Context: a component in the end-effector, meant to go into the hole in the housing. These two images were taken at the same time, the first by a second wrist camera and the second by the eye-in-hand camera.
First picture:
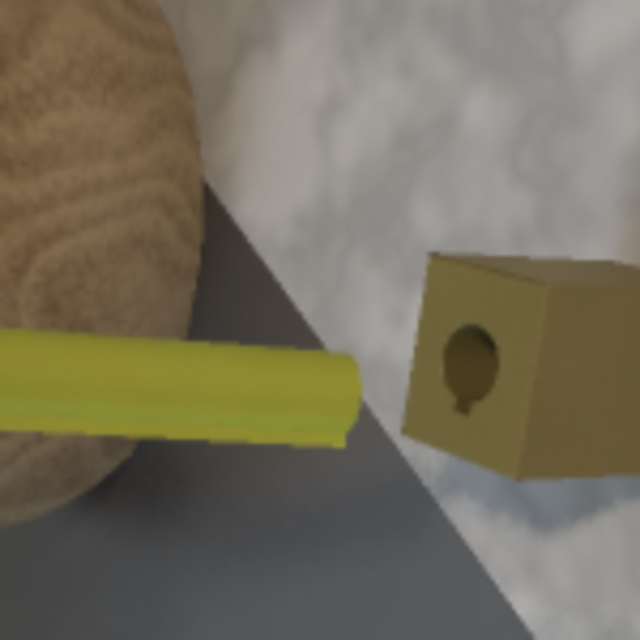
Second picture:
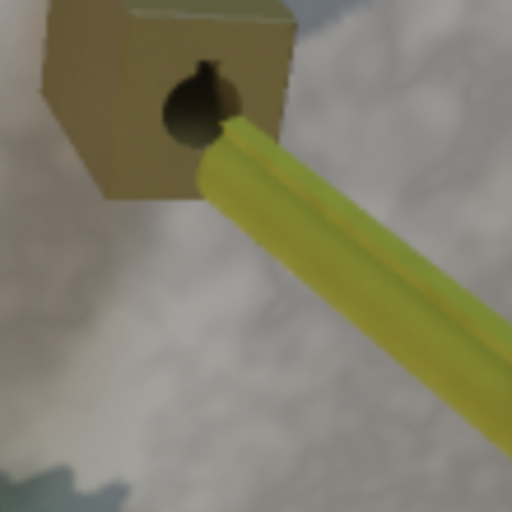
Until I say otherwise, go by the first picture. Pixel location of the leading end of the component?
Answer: [342, 393]

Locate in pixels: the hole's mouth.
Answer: [469, 363]

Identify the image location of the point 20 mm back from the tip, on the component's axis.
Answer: [156, 381]

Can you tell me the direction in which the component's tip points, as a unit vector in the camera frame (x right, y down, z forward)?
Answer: [0.94, 0.06, 0.33]

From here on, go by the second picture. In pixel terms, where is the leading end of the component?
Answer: [235, 168]

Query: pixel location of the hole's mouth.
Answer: [202, 111]

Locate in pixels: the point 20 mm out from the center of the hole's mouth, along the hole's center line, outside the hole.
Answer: [264, 191]

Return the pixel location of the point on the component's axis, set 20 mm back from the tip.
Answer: [350, 262]

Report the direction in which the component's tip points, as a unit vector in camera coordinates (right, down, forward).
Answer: [-0.61, -0.50, 0.62]

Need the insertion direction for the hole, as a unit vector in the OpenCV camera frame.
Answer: [-0.42, -0.51, 0.75]

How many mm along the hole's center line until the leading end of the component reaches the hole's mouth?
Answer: 19.9 mm

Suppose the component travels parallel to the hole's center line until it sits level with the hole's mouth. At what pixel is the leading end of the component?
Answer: [175, 90]

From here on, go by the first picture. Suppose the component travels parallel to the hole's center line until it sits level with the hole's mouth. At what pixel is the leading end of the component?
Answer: [487, 391]

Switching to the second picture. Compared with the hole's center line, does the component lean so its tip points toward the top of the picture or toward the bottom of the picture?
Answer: Up

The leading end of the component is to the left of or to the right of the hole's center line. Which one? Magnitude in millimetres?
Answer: 2.7 mm left

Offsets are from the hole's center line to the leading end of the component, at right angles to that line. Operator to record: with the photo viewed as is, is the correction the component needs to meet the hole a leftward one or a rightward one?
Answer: Rightward

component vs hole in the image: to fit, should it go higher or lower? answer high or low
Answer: low

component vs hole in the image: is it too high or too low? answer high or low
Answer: high

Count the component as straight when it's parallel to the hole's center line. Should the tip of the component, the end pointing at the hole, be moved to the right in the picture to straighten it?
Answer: Yes

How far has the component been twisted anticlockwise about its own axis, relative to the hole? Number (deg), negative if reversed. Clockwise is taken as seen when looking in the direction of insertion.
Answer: +13.2

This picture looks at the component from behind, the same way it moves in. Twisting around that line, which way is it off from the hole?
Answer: Counterclockwise.

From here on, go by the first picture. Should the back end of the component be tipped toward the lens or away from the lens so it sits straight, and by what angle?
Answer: Toward the lens, 12.4°

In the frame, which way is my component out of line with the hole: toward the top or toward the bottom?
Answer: bottom

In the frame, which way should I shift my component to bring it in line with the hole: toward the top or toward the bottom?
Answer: top
